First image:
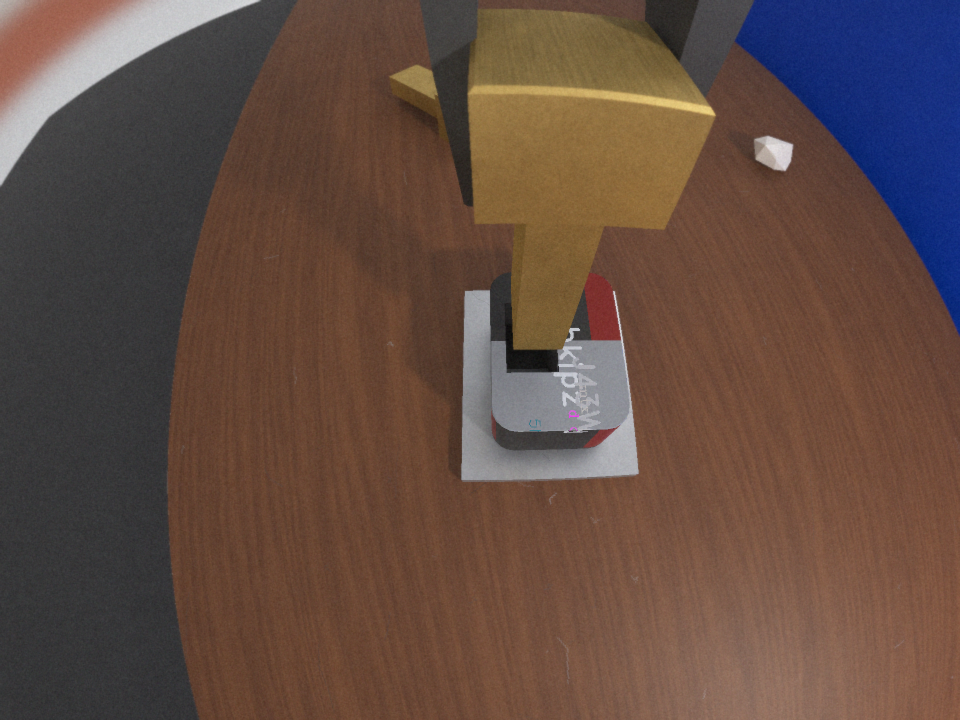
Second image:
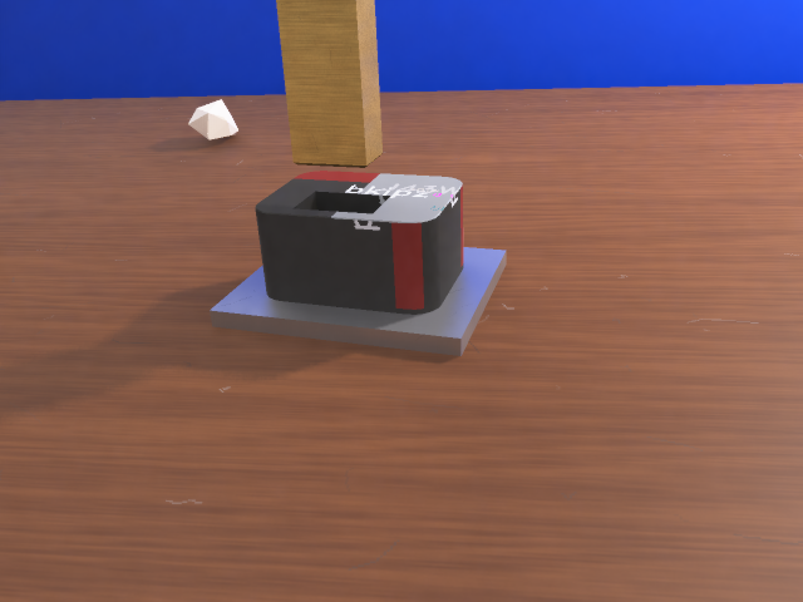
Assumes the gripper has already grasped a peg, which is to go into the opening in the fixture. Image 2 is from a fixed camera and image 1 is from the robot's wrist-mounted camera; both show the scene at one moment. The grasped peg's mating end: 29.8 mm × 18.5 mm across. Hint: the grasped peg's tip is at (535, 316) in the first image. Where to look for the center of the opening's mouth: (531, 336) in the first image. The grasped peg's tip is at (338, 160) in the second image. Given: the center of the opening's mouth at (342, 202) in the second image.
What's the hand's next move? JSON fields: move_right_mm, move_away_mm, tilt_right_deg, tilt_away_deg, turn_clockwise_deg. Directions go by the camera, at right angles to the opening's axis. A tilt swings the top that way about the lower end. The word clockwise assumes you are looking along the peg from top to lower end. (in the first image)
{"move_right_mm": -0.4, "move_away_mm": -0.5, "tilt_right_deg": 0, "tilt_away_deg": 0, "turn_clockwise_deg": 0}
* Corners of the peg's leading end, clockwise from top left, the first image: (513, 287), (552, 287), (558, 347), (516, 348)
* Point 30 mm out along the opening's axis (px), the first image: (537, 298)
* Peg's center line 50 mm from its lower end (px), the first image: (550, 231)
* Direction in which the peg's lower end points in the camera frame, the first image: [0.02, 0.40, 0.92]
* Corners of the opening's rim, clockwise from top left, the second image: (292, 208), (315, 191), (391, 195), (372, 213)
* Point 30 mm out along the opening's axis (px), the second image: (336, 126)
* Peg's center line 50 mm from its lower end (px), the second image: (327, 23)
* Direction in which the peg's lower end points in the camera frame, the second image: [0.04, 0.90, 0.43]
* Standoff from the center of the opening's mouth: 16.6 mm
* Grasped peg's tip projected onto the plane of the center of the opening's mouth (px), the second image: (342, 201)
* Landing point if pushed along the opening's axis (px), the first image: (532, 335)
